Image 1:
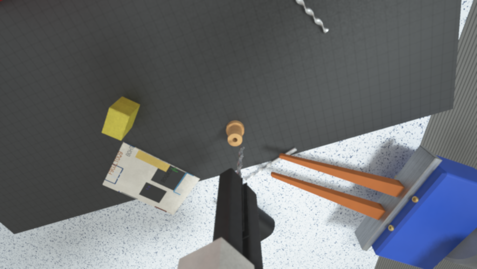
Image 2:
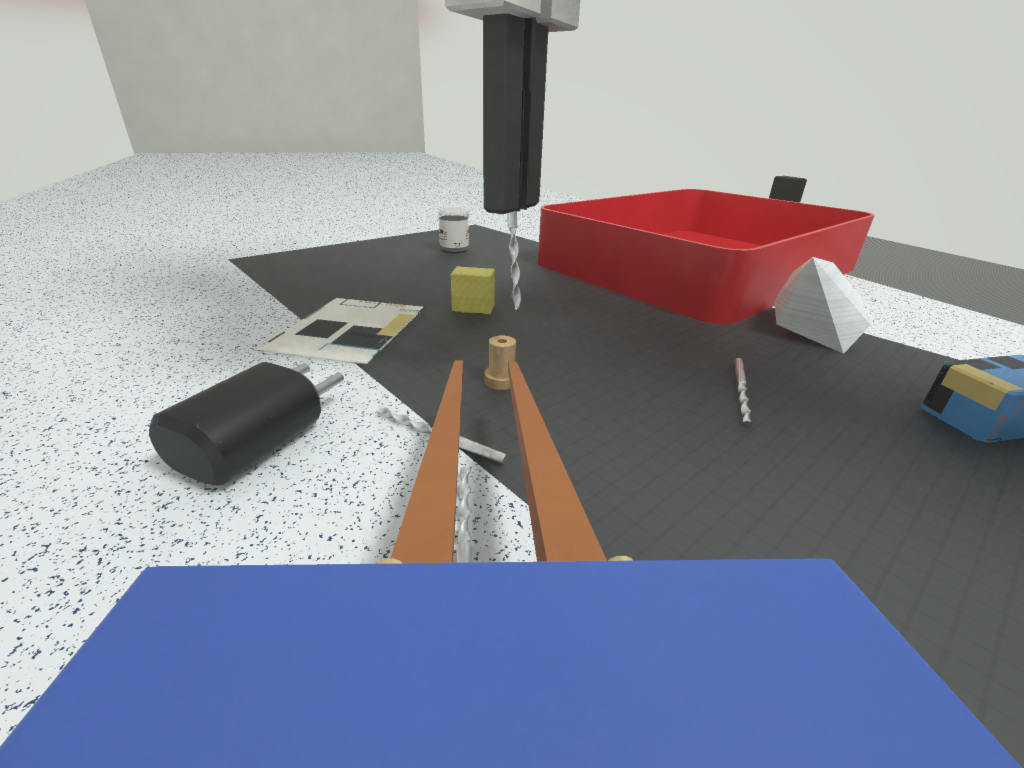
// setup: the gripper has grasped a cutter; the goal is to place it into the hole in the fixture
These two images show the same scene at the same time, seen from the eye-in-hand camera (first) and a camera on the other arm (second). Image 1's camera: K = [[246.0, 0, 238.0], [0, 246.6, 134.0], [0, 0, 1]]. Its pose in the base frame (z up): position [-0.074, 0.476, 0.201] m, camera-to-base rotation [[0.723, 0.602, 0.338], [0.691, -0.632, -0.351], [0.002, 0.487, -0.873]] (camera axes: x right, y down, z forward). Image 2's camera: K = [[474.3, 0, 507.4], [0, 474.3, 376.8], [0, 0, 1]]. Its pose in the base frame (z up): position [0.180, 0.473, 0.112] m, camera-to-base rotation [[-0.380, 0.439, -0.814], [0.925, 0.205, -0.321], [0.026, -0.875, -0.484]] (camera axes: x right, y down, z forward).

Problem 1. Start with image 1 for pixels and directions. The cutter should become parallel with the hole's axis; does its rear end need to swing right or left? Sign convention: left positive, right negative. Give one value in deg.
-4
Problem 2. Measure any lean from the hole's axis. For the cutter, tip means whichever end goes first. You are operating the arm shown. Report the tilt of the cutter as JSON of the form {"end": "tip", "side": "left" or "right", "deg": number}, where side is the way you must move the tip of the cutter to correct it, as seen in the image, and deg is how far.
{"end": "tip", "side": "left", "deg": 4}
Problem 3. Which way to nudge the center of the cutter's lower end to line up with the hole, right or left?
left
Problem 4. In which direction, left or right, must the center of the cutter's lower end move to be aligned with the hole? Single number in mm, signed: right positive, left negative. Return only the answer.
-5.6
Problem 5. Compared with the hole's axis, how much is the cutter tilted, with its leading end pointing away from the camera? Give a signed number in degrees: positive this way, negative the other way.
-4
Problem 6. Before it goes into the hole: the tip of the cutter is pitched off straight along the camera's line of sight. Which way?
Toward the lens
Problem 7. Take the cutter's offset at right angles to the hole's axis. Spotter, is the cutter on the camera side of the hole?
Yes
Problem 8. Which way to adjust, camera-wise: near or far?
Far.
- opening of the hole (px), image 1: (235, 140)
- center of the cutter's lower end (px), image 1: (241, 146)
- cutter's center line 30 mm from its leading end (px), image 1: (239, 172)
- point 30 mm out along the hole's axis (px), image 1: (234, 160)
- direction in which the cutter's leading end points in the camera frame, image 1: [0.07, -0.54, 0.84]
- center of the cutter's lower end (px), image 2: (517, 308)
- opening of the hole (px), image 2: (502, 341)
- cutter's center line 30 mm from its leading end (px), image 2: (513, 237)
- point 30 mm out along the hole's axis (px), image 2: (503, 277)
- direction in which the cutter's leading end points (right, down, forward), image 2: [0.06, 0.89, 0.44]
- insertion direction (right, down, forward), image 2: [-0.03, 0.87, 0.48]
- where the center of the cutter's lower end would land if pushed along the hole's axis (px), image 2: (515, 344)
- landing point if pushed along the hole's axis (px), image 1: (241, 135)
